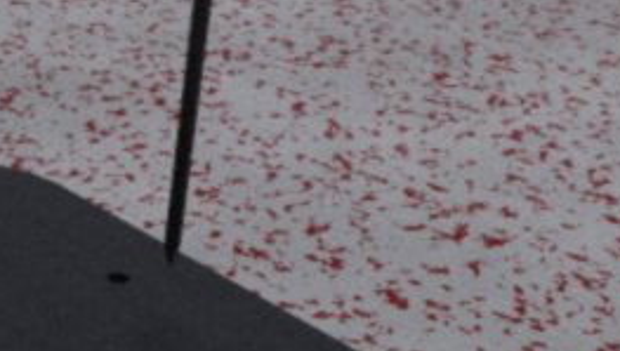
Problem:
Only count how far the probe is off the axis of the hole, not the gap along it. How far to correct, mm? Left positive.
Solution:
5.4 mm
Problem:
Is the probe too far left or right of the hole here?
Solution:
right
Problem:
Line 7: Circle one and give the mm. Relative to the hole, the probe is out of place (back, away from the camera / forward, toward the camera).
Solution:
Forward, toward the camera, 2.3 mm
